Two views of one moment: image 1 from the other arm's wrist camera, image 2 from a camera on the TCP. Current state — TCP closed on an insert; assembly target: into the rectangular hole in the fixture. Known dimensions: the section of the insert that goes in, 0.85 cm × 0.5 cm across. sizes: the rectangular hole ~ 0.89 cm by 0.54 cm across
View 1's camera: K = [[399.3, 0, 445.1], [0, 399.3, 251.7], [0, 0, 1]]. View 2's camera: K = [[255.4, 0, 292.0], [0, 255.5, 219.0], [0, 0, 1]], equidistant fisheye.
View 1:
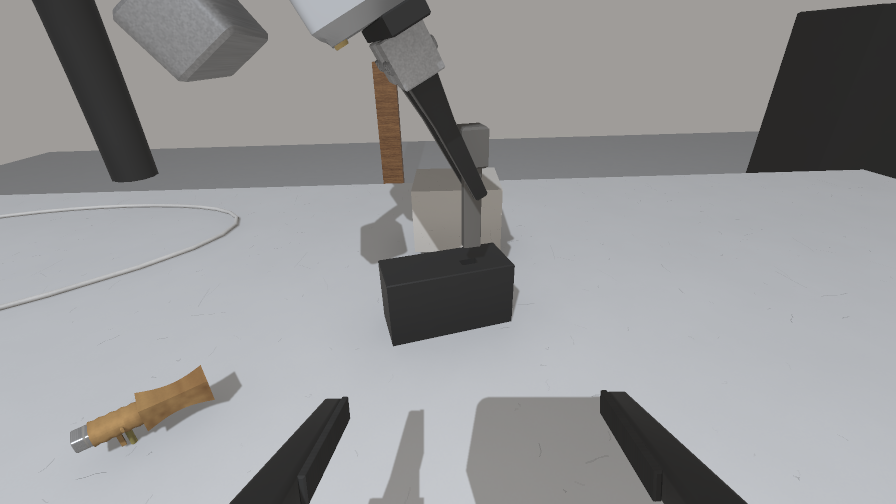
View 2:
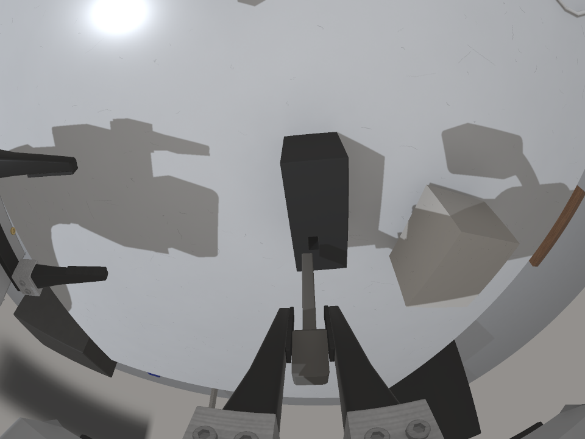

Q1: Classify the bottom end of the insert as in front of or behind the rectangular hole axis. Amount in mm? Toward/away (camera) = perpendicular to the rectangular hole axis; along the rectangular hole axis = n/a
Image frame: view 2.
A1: behind, 0.1 mm
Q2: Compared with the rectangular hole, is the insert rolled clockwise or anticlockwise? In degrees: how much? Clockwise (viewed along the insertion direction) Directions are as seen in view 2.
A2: clockwise, 3°
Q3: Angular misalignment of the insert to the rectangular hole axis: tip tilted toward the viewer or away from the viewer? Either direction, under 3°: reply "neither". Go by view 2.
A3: neither
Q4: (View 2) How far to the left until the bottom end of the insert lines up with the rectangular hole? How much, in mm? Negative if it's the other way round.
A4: -3.3
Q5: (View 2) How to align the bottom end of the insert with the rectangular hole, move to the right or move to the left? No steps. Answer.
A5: right
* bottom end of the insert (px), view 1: (471, 245)
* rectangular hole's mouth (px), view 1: (468, 261)
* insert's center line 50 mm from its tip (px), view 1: (471, 142)
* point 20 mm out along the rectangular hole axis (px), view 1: (468, 225)
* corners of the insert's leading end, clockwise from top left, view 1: (461, 244), (477, 241), (480, 246), (464, 248)
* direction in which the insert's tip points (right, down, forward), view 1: [0.03, 0.89, 0.46]
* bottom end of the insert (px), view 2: (307, 259)
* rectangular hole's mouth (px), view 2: (313, 243)
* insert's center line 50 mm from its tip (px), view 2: (310, 361)
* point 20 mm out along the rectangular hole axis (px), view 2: (315, 273)
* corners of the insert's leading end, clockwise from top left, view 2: (301, 253), (312, 253), (312, 265), (302, 266)
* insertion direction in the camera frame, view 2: [0.02, -0.60, 0.80]
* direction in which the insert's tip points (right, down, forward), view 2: [0.02, -0.60, 0.80]
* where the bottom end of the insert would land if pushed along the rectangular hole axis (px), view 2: (306, 243)
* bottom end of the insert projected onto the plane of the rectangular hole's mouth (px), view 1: (471, 264)
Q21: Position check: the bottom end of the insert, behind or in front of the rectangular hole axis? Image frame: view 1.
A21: in front
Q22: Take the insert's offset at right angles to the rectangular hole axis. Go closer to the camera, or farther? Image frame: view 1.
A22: Farther.
